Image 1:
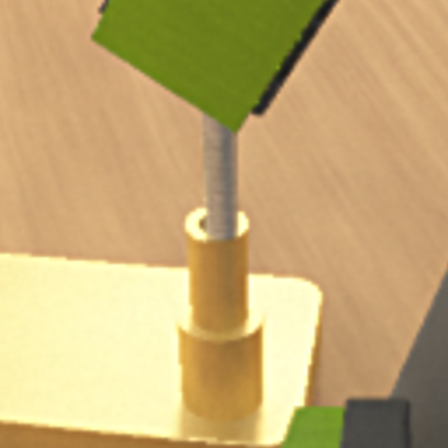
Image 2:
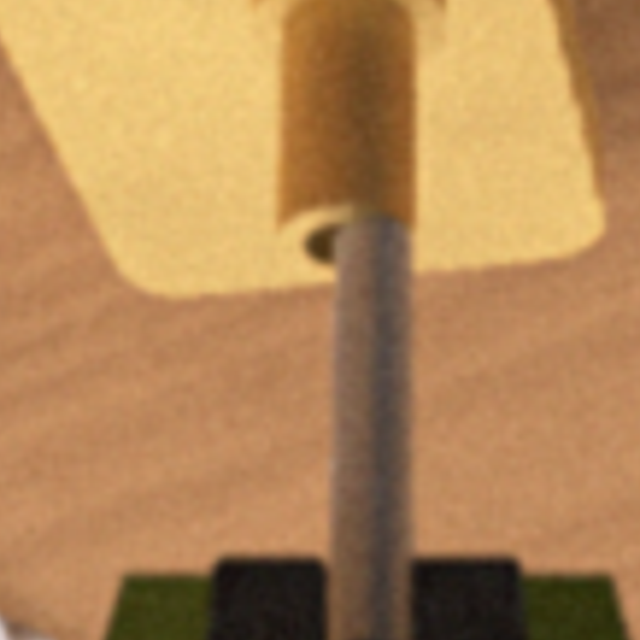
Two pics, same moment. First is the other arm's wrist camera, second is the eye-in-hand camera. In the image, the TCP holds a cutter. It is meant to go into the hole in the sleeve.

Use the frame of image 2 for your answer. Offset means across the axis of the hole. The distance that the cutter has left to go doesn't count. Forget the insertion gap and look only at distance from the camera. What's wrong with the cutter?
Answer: Too close to the camera.

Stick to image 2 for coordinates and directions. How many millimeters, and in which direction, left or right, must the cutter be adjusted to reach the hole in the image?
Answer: 2 mm, left

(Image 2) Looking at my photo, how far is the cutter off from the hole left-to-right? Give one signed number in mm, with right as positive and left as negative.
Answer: +2 mm

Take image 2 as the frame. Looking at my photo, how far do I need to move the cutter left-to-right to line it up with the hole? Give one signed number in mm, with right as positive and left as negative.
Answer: -2 mm
